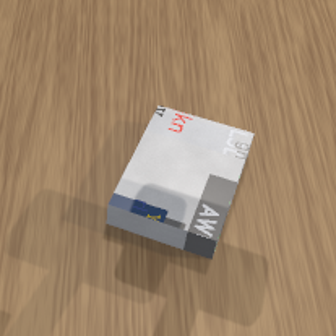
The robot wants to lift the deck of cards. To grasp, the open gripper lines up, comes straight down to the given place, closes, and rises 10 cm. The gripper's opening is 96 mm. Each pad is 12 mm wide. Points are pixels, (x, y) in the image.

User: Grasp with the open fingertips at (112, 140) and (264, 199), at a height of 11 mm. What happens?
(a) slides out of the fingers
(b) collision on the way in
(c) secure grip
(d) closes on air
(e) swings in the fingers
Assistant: c
